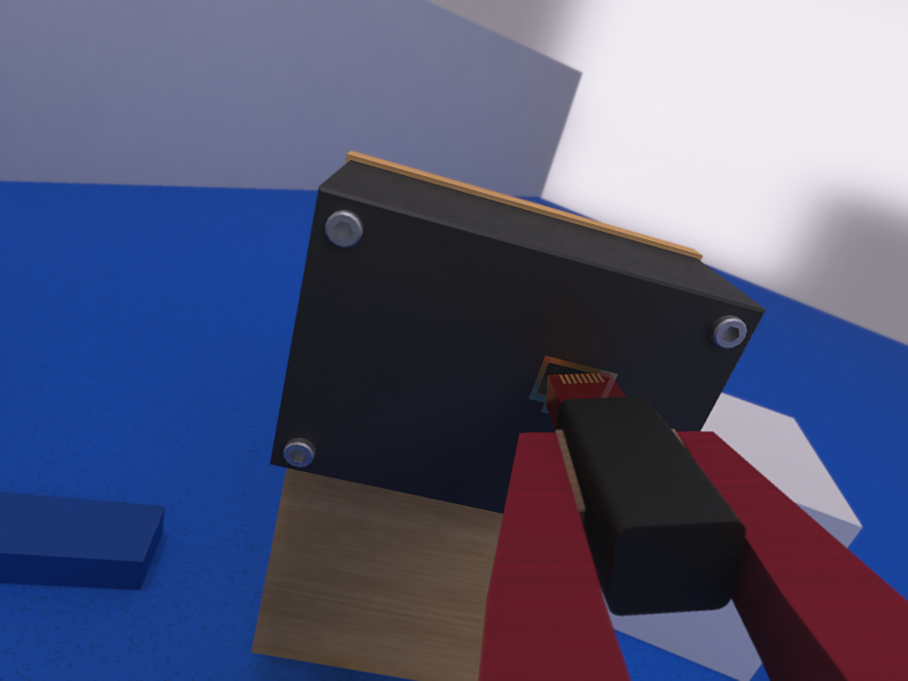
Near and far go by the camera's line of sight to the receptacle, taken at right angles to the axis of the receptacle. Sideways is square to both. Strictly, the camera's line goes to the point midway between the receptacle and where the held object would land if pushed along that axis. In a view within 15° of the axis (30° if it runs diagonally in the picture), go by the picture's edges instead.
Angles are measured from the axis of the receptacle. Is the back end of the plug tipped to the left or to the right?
right

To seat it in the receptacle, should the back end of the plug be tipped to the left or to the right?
left

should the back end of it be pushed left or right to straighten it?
left

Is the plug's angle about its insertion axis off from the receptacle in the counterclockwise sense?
Yes.

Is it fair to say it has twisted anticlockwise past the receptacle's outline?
Yes

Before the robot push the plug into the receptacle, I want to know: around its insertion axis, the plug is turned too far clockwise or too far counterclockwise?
Too far counterclockwise

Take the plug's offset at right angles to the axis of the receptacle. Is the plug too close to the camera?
Yes.

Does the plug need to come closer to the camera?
No.
